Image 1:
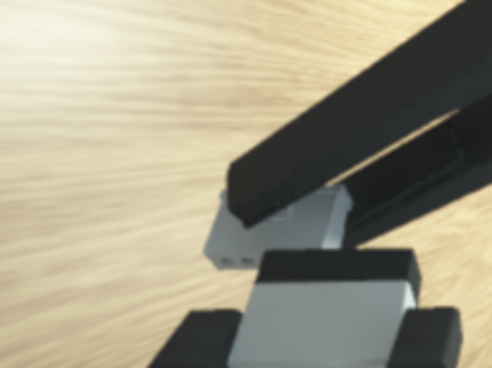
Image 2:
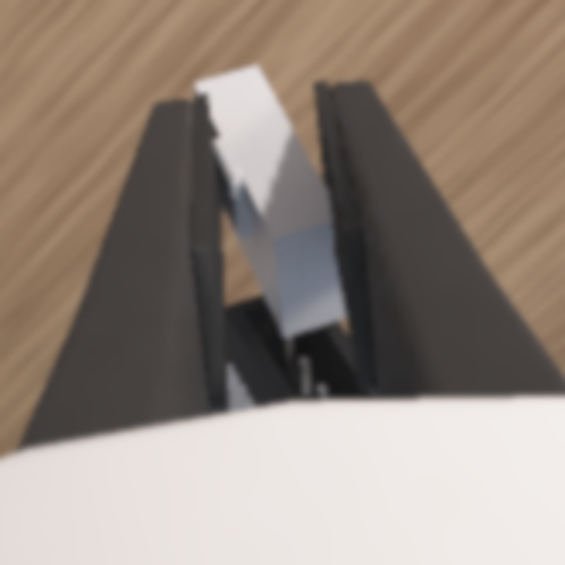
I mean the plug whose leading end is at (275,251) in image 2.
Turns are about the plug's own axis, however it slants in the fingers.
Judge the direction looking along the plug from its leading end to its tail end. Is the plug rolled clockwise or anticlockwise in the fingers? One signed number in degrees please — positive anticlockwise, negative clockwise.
-15

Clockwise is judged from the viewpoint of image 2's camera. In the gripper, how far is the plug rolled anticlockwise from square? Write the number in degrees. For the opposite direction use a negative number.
15

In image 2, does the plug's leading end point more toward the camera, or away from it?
Away

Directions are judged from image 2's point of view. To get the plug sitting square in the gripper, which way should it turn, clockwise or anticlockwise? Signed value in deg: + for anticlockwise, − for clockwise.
-15

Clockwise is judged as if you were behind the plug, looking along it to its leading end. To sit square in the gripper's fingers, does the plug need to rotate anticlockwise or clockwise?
Clockwise
